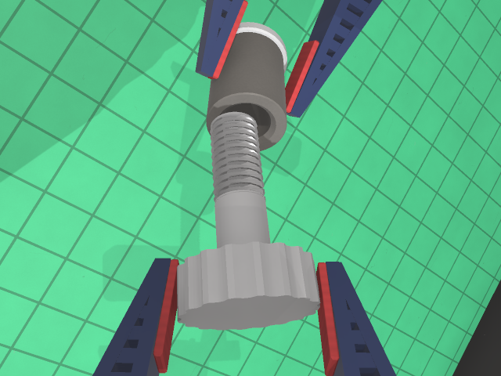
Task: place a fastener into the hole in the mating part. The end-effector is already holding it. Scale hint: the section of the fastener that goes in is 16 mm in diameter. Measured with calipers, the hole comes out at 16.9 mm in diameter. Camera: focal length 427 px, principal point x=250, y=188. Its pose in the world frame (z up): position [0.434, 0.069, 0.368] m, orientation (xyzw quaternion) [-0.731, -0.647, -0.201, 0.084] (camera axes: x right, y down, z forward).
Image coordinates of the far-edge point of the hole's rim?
x=245, y=143

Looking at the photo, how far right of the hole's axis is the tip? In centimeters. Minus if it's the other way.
-0.4

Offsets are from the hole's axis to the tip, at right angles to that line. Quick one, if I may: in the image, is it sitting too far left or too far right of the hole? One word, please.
left

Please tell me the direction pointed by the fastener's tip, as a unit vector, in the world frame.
[-0.77, 0.23, -0.59]

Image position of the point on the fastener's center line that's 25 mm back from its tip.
x=239, y=190

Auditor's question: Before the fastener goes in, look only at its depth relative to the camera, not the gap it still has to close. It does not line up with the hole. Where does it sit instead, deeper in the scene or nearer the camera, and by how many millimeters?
Nearer the camera, 2 mm

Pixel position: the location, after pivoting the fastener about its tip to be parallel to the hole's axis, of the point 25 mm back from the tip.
x=230, y=182

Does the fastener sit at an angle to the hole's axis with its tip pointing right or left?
Left

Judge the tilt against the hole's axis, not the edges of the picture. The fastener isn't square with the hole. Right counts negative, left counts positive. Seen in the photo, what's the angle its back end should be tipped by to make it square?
6°

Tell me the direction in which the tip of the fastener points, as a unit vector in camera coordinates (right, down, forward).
[-0.09, -0.87, 0.48]

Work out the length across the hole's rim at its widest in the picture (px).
49

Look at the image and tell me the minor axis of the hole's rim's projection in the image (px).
36

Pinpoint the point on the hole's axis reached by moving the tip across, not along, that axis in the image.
x=246, y=130

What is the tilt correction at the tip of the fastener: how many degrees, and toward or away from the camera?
10° away from the camera

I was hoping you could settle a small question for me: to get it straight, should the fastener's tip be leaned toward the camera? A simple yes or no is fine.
No

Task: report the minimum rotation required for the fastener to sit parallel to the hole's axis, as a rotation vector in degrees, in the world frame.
[4, -8, -8]

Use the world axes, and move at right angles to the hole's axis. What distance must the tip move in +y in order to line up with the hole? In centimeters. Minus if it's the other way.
0.4

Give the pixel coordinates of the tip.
x=233, y=125

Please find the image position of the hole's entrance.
x=246, y=125

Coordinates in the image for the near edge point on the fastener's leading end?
x=234, y=111
